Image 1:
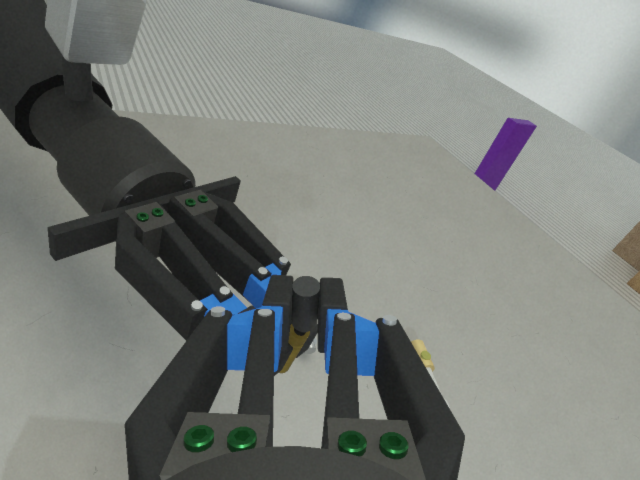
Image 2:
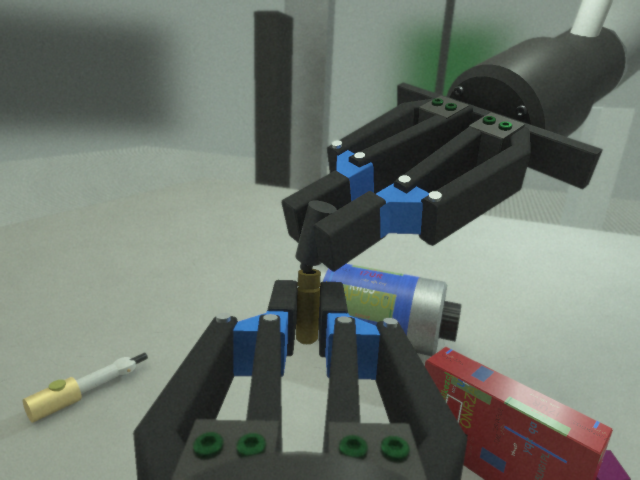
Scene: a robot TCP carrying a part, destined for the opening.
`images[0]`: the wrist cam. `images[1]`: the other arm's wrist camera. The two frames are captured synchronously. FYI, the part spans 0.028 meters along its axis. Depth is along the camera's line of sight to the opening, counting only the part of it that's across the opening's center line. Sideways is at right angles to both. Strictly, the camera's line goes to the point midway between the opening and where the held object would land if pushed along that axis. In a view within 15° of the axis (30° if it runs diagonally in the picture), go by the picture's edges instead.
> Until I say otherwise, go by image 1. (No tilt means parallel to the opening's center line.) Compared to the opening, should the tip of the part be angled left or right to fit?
Left.

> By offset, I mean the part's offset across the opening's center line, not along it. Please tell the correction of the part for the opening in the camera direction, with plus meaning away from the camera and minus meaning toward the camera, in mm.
-1.2 mm

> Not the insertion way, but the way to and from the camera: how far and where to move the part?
1.2 mm closer to the camera

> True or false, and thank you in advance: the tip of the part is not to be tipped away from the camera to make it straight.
True

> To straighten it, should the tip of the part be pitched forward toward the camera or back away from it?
The tip should be pitched forward toward the camera.

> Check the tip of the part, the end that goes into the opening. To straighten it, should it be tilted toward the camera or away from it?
Toward the camera

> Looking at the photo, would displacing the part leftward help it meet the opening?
Yes

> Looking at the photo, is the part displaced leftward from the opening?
No

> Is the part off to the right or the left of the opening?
It's off to the right.
